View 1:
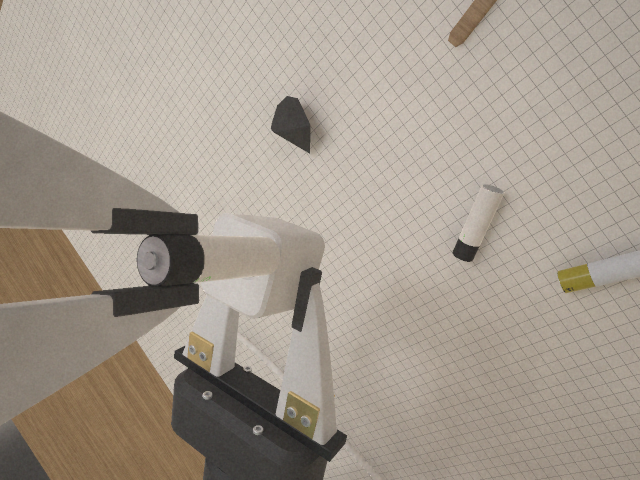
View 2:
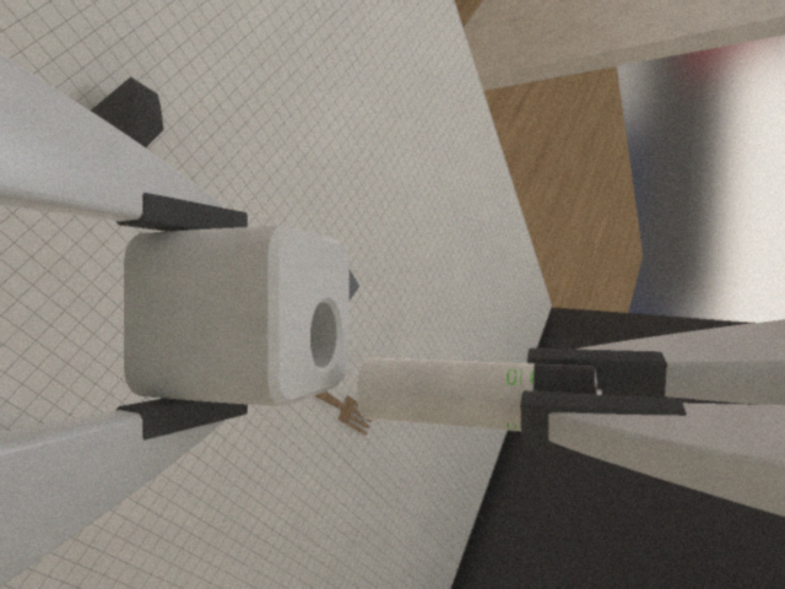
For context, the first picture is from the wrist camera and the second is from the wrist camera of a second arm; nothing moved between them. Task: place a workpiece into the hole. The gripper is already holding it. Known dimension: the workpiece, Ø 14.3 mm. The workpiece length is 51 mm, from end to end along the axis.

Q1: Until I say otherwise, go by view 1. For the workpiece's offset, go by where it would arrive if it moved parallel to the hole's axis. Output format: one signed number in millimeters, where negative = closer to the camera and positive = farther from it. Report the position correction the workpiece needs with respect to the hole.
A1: 14
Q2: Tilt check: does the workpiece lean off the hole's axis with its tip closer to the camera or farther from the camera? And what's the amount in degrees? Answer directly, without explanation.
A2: 0°
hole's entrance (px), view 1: [248, 258]
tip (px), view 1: [264, 256]
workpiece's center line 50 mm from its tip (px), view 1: [153, 260]
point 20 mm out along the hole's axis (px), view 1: [213, 260]
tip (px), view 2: [367, 388]
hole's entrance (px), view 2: [327, 335]
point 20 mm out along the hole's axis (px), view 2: [410, 336]
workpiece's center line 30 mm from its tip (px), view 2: [496, 395]
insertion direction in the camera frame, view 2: [-0.95, 0.00, 0.32]
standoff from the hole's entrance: 8 mm
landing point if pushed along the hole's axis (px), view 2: [337, 386]
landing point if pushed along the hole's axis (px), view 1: [276, 255]
